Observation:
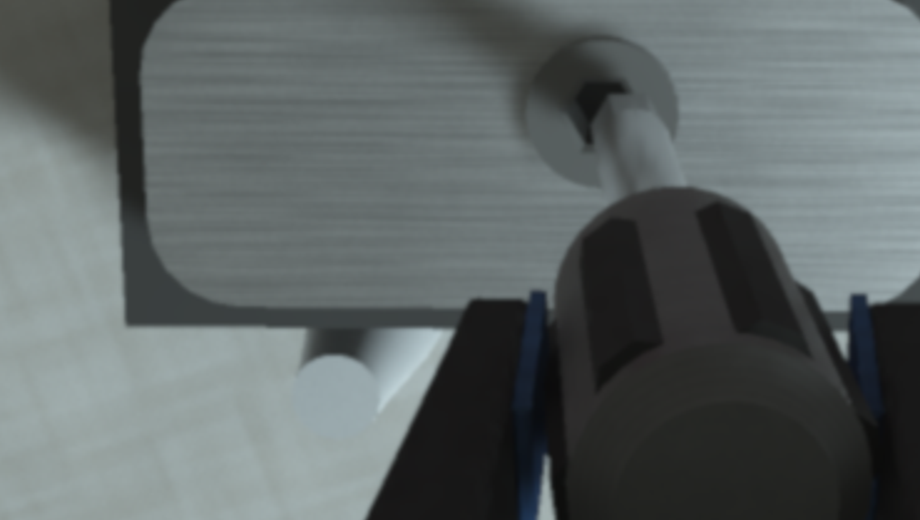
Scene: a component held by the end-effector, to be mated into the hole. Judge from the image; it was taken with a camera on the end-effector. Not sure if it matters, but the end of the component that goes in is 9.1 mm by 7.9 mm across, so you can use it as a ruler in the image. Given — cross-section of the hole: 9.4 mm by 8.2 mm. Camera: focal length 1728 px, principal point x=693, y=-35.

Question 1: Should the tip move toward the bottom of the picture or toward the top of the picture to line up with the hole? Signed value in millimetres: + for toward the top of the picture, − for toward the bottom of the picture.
0
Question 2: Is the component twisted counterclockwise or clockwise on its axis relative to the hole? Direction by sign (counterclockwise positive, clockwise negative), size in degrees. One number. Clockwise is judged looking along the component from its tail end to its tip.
0
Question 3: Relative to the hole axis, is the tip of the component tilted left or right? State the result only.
Left
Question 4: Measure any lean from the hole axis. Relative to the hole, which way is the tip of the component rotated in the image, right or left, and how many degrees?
Left, 6 degrees
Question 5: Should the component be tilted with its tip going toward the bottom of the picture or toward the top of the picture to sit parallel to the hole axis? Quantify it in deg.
1 deg down
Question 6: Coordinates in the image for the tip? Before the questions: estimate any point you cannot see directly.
x=626, y=123
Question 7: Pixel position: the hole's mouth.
x=602, y=115
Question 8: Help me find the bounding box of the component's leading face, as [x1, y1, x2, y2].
[597, 96, 656, 149]
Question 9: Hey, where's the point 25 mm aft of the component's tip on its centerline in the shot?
x=642, y=183
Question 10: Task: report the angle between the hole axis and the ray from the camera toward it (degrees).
15
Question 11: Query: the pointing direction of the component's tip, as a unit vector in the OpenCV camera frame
[-0.11, -0.18, 0.98]
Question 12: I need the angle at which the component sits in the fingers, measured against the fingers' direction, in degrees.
16
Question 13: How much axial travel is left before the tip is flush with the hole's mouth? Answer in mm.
Can't tell exactly when looking along the axis: probably 0 to 20 mm. A look from the side would help.
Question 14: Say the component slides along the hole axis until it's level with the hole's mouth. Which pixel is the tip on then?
x=628, y=114
